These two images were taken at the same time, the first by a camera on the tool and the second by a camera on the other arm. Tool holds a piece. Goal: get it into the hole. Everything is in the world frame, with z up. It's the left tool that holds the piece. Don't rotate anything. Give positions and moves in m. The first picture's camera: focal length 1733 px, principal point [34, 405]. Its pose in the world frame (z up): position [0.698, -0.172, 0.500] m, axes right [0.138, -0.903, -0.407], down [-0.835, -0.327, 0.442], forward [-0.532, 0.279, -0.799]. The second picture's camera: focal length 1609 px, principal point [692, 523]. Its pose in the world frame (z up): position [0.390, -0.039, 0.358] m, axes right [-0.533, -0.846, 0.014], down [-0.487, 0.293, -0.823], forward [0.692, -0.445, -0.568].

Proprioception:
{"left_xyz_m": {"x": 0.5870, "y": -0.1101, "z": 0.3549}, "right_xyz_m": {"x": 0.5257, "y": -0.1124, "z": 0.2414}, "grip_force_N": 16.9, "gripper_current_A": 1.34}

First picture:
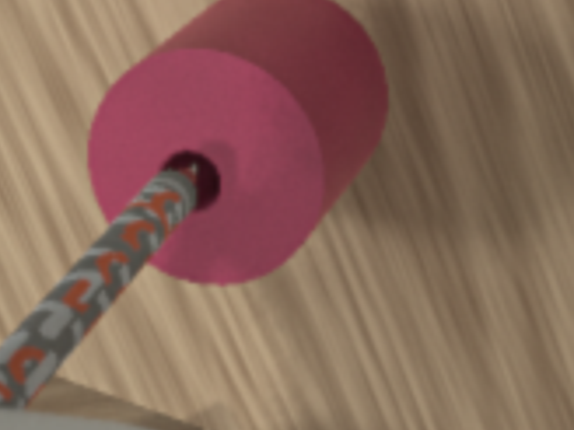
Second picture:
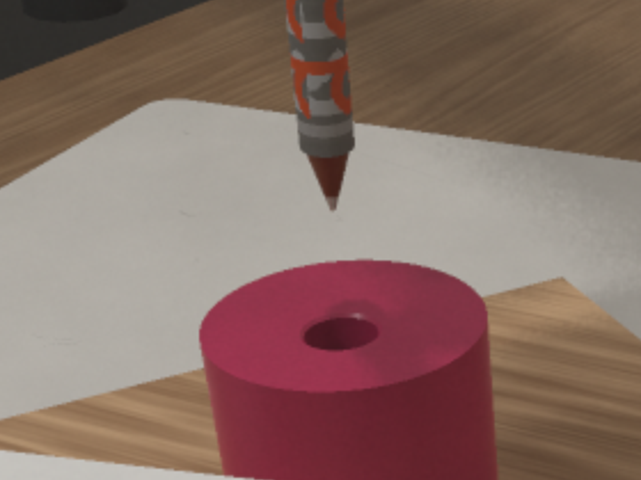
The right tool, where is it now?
{"x": 0.5257, "y": -0.1124, "z": 0.2414}
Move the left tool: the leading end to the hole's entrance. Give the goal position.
{"x": 0.5782, "y": -0.1061, "z": 0.3410}
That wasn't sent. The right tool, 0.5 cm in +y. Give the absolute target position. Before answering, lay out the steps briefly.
Now at {"x": 0.5257, "y": -0.1124, "z": 0.2414}
Move by {"x": 0.0000, "y": 0.0050, "z": 0.0000}
x: 0.5257 + 0.0000 = 0.5257
y: -0.1124 + 0.0050 = -0.1074
z: 0.2414 + 0.0000 = 0.2414
Answer: {"x": 0.5257, "y": -0.1074, "z": 0.2414}
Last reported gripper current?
1.34 A
